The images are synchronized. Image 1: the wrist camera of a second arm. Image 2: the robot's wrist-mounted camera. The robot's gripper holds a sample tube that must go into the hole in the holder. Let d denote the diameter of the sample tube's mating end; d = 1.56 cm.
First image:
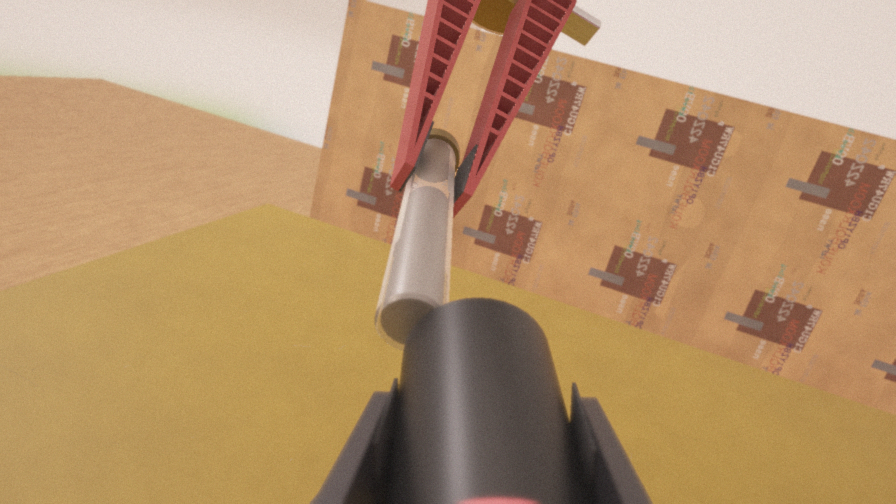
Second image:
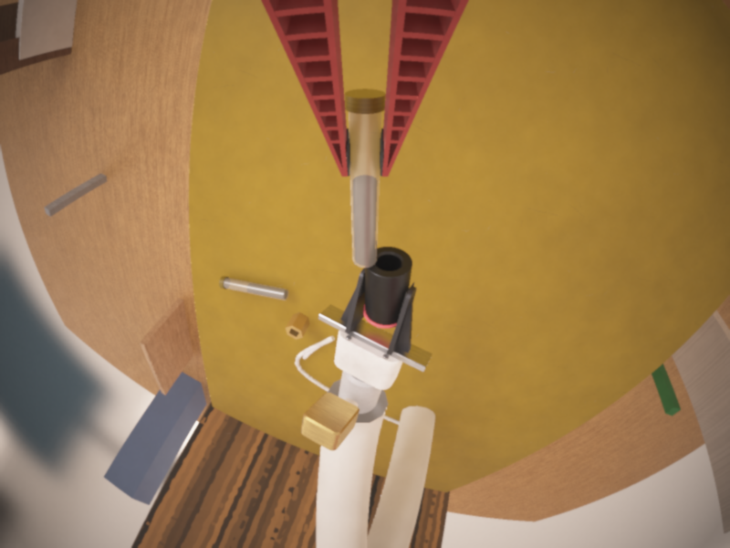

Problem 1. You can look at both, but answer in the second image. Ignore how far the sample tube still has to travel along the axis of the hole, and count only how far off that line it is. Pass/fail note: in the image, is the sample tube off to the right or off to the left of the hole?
Off to the left

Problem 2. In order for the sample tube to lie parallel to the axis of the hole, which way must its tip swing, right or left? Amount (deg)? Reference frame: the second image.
0°

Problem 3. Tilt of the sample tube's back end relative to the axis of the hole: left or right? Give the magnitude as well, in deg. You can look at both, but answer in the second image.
0°

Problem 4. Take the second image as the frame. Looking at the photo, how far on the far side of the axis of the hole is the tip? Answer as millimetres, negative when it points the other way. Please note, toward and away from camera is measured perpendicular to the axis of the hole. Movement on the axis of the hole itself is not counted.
-1.2

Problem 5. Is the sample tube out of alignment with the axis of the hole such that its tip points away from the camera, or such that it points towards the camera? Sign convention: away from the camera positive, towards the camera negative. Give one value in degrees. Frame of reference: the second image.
+3

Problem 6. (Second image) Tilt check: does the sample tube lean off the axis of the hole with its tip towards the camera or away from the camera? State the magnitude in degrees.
3° away
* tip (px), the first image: [410, 325]
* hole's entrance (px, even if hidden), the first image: [476, 359]
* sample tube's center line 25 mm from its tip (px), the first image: [419, 265]
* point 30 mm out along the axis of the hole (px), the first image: [470, 288]
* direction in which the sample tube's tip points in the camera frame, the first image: [-0.03, 0.49, -0.87]
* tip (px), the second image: [364, 260]
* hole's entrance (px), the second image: [388, 261]
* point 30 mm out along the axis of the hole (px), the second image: [391, 223]
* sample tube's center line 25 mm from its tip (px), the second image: [364, 230]
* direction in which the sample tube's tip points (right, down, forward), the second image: [0.00, 0.68, 0.73]
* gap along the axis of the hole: 1.0 mm
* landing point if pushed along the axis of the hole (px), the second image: [364, 261]
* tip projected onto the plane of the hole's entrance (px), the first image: [410, 328]
